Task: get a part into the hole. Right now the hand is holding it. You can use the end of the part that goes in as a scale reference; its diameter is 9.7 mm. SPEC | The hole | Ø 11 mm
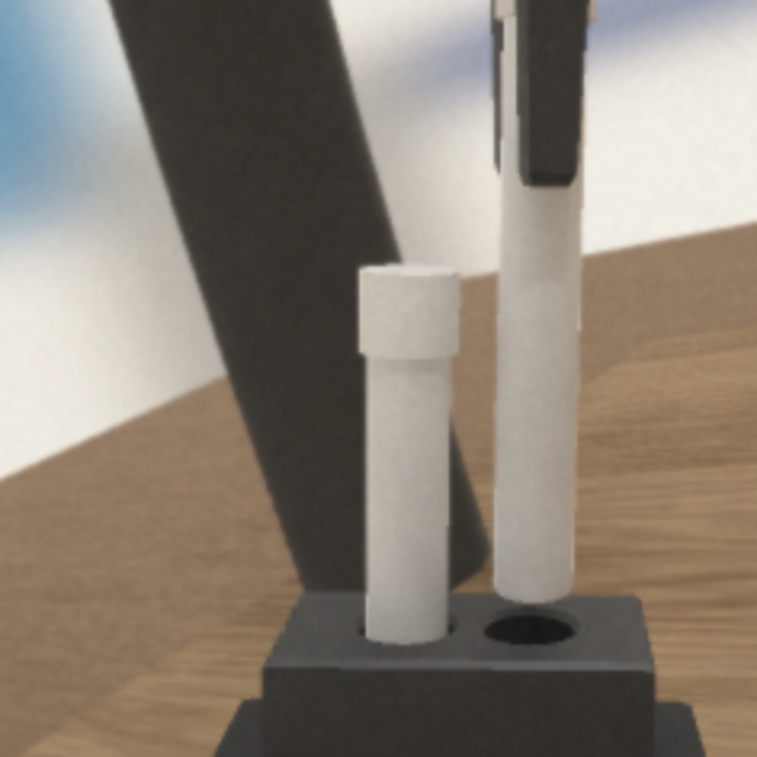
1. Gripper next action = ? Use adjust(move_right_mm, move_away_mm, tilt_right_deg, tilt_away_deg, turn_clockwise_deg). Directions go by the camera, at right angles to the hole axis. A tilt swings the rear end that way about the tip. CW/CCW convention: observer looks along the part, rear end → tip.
adjust(-0.4, -0.1, 0, 0, 0)
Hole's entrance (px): (529, 625)
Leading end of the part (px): (532, 590)
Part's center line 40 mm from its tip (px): (540, 262)
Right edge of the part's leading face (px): (568, 590)
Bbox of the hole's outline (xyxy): [484, 609, 573, 642]
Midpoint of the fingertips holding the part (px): (533, 184)
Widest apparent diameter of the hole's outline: 90 px
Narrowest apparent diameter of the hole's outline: 33 px
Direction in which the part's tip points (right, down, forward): [-0.03, 0.99, 0.13]
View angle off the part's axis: 70.2°
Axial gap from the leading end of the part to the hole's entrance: 4 mm
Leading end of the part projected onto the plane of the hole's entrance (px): (532, 625)
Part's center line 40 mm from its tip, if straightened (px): (540, 262)
